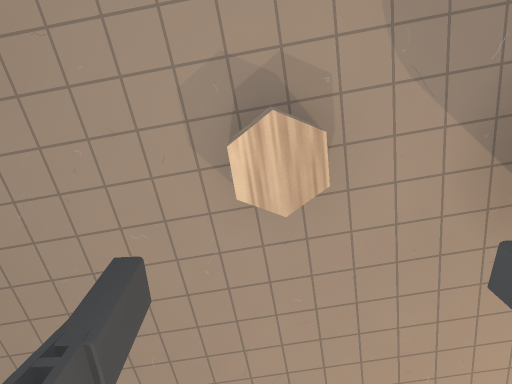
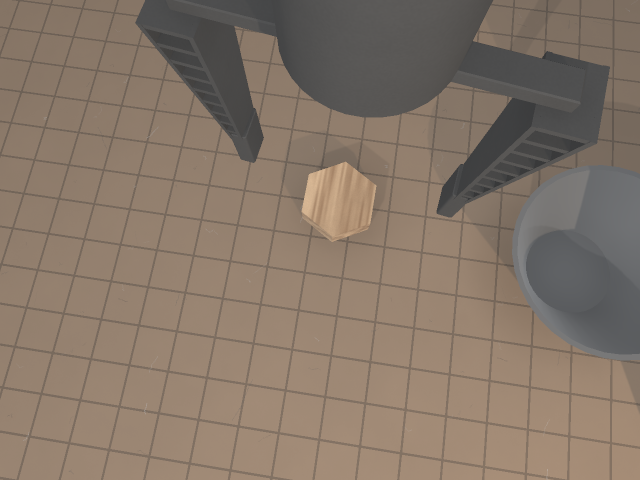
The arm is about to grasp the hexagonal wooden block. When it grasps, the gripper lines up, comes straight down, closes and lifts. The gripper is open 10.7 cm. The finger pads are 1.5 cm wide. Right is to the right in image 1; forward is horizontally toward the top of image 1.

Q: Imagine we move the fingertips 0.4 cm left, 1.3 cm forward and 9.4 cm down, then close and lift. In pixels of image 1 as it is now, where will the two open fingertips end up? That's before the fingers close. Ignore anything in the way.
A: (187, 160) and (372, 152)

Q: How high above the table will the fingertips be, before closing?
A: 0.5 cm

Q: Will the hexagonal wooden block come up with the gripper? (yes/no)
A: yes
